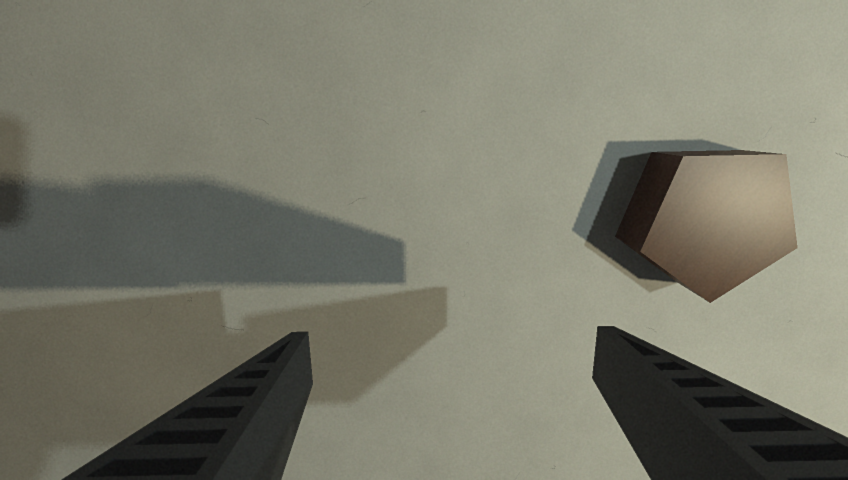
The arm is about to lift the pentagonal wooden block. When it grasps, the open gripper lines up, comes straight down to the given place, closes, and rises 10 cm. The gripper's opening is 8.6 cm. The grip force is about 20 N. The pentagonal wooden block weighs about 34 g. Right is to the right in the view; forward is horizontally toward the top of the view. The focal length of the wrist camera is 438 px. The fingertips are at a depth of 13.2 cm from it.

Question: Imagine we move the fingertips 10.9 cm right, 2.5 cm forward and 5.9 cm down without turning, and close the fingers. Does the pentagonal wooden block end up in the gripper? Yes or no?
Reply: Yes

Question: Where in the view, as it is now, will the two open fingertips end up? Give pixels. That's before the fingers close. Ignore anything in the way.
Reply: (599, 229) and (802, 225)
